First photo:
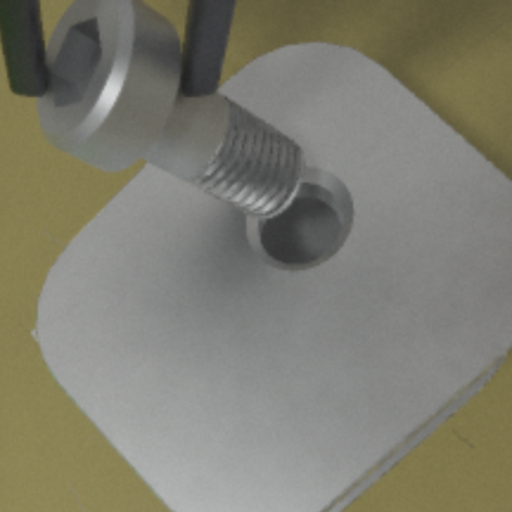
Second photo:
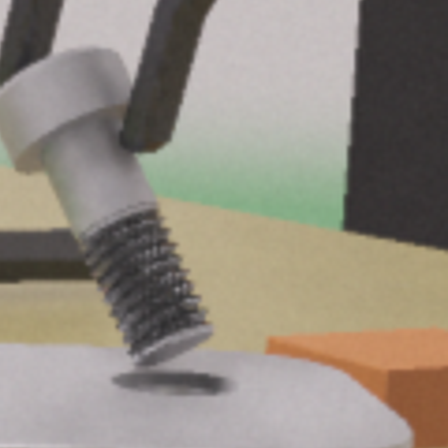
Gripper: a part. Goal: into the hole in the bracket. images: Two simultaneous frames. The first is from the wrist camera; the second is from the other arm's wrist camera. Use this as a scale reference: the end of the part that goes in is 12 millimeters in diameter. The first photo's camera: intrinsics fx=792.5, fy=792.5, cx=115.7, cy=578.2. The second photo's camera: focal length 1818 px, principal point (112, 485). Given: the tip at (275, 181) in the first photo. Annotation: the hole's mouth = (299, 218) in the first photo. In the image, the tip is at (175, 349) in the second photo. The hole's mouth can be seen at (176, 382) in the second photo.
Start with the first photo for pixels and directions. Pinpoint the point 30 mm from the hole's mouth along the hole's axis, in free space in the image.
(289, 101)
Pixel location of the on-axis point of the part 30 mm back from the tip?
(131, 96)
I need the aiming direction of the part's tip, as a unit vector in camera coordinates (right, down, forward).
[0.75, 0.03, 0.66]
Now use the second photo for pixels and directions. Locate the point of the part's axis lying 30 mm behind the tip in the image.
(80, 141)
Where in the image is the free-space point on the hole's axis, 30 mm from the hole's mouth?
(189, 138)
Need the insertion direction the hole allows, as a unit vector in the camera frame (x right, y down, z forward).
[-0.05, 0.97, 0.24]
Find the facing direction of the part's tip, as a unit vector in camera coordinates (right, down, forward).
[0.41, 0.91, -0.11]
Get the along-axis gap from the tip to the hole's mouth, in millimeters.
3.1 mm
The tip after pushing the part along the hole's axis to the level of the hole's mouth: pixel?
(174, 374)
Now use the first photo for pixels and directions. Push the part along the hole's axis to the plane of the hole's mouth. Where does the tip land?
(276, 191)
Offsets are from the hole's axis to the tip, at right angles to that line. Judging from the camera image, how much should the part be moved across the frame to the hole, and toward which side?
3.0 mm toward the right
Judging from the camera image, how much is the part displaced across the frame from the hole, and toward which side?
3.0 mm toward the left
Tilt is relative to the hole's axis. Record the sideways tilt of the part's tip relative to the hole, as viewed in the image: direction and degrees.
Right, 33°
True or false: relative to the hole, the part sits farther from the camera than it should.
True
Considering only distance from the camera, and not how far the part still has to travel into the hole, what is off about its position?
It is too far from the camera
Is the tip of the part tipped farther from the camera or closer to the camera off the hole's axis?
closer
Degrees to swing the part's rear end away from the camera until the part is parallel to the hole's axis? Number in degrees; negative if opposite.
-4
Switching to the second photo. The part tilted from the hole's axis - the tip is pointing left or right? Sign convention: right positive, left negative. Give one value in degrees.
27
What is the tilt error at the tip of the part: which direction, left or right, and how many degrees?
Right, 27°
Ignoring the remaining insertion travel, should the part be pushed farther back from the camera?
No.
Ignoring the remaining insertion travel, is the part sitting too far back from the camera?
Yes.
